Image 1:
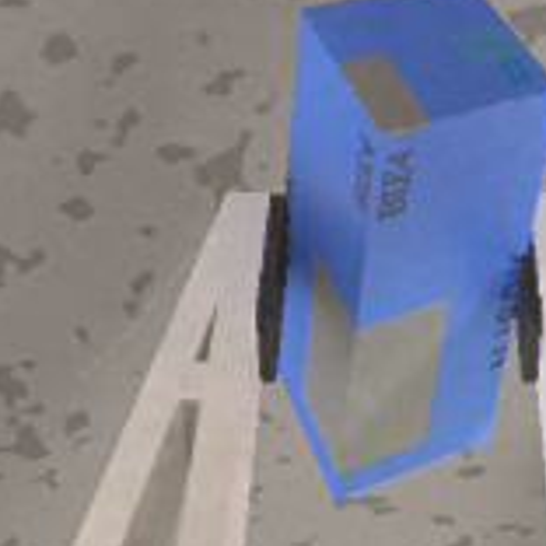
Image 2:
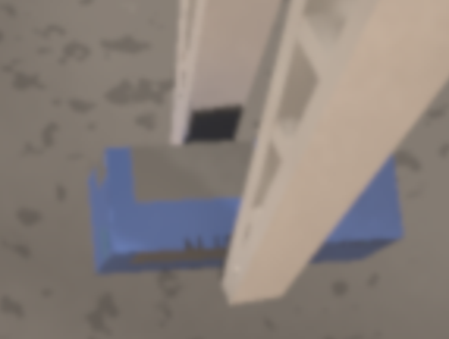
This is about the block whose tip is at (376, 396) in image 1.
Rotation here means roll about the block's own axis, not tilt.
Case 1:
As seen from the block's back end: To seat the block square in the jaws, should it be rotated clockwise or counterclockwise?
Clockwise

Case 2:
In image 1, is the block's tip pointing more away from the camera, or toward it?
Away
